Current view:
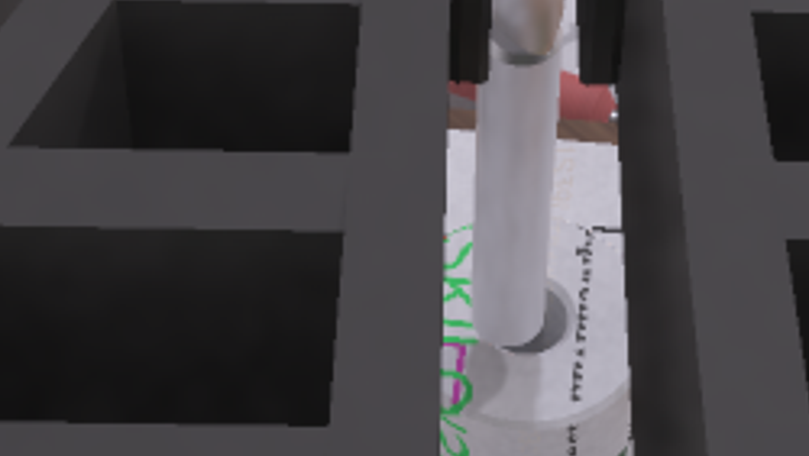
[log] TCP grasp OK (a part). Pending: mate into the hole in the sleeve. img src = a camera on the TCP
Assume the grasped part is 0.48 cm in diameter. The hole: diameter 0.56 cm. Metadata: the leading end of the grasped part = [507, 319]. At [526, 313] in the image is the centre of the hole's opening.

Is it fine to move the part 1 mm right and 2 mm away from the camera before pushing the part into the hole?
Yes. It's already straight, so go ahead.

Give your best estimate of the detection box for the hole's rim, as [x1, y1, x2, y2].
[483, 278, 568, 350]

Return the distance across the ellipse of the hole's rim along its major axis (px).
85

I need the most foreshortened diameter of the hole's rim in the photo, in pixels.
71

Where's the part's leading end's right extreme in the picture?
[536, 321]

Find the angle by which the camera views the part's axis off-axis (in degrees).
36

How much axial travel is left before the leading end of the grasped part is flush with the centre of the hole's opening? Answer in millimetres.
2 mm

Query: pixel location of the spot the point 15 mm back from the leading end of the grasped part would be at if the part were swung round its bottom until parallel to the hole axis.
[514, 167]

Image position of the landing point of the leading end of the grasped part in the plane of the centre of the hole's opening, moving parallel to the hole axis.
[505, 341]
